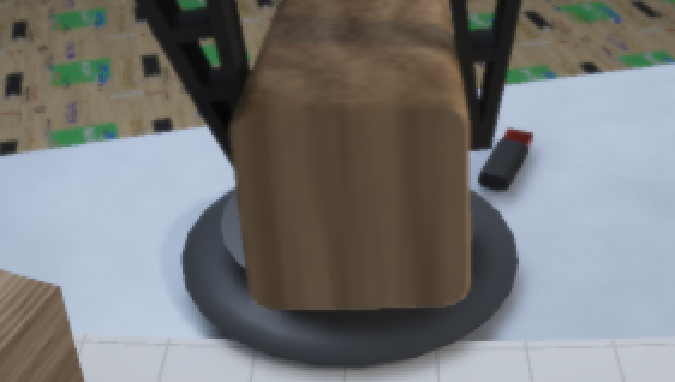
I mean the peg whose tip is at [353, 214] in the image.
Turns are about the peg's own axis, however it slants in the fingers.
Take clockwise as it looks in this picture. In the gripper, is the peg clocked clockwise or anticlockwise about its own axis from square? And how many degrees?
7 degrees clockwise
